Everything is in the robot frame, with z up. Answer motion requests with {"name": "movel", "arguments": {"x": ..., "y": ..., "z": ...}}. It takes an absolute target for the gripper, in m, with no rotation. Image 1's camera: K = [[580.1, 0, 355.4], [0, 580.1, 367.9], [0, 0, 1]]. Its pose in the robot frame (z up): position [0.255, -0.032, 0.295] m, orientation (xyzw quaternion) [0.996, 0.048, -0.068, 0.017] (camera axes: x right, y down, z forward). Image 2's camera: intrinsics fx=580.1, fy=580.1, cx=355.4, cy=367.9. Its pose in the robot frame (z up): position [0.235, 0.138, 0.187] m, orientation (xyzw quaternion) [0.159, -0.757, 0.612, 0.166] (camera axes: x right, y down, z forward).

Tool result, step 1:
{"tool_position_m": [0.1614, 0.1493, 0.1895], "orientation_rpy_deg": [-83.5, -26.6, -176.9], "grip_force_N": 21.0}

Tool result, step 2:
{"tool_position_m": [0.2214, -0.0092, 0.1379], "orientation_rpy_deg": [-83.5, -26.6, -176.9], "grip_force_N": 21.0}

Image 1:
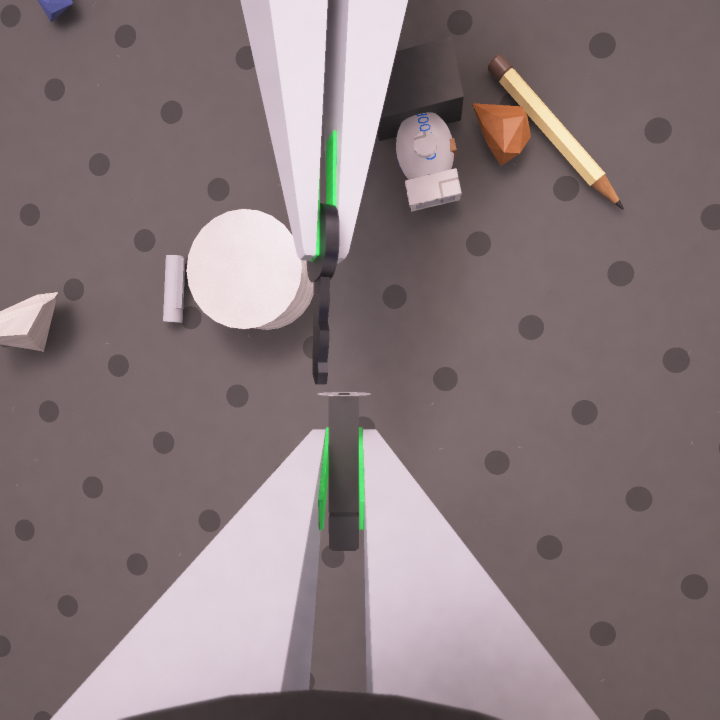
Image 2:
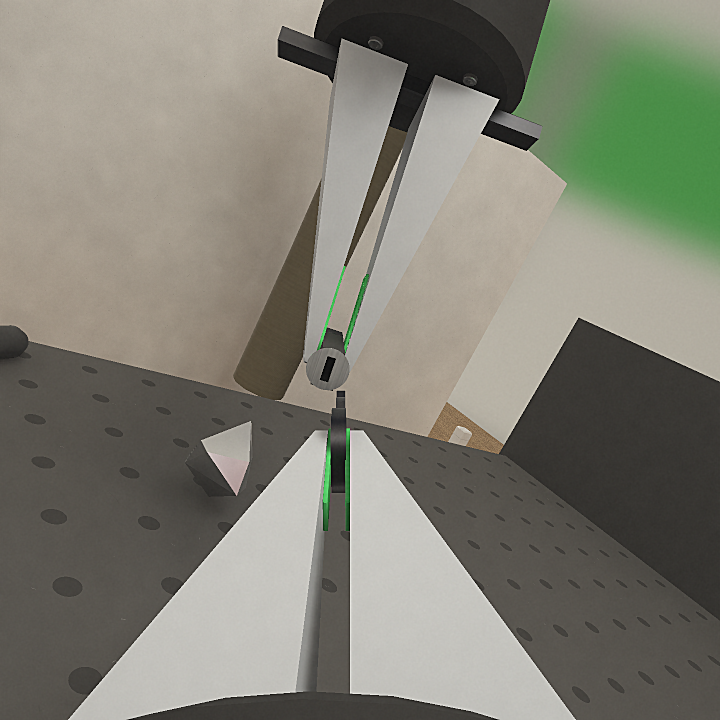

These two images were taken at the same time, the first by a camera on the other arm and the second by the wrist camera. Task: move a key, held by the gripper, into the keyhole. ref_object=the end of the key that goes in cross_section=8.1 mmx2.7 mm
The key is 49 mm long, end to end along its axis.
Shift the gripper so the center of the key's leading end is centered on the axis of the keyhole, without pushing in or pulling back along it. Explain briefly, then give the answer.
Now at [0.2214, -0.0092, 0.1379]
Move by [0.0072, 0.0007, 0.0050]
x: 0.2214 + 0.0072 = 0.2286
y: -0.0092 + 0.0007 = -0.0085
z: 0.1379 + 0.0050 = 0.1429
So: {"name": "movel", "arguments": {"x": 0.2286, "y": -0.0085, "z": 0.1429}}
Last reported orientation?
[-83.5, -26.6, -176.9]
